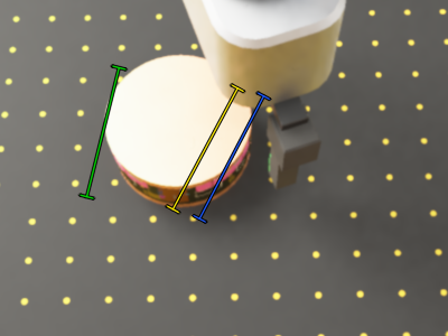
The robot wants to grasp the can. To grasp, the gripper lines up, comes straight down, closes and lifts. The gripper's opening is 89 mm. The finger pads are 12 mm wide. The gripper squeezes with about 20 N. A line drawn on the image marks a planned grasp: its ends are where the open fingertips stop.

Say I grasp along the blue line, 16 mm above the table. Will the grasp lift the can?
No
